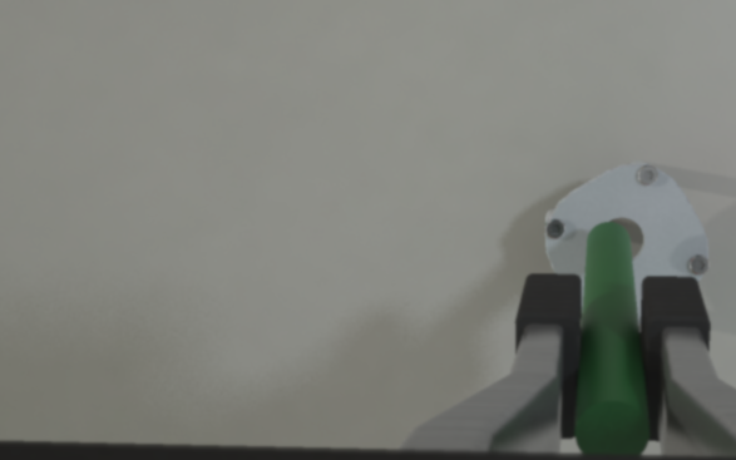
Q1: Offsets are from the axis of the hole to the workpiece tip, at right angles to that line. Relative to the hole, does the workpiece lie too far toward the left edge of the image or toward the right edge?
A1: It lies too far toward the left edge.
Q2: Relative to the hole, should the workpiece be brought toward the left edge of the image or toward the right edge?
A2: It should be brought toward the right edge.
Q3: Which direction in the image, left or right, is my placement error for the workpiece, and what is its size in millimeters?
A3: Left, 4 mm
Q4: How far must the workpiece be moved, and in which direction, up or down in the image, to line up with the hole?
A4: 1 mm down
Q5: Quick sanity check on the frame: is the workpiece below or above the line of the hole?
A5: Above
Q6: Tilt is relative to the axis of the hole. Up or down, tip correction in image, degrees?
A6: Down 11°
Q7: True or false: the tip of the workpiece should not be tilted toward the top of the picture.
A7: True
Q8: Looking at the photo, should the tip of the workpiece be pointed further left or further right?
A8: It should be pointed further left.
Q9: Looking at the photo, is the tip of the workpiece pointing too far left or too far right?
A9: It's pointing too far right.
